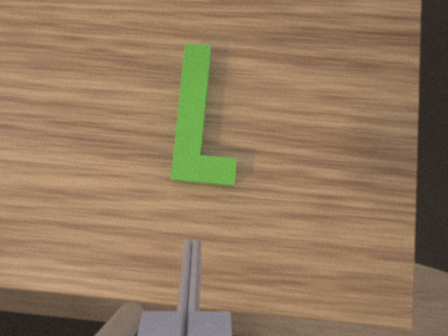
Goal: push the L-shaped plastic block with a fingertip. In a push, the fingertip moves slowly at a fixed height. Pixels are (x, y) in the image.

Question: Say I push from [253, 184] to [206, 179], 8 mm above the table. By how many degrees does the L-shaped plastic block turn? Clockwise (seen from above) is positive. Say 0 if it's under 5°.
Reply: 16
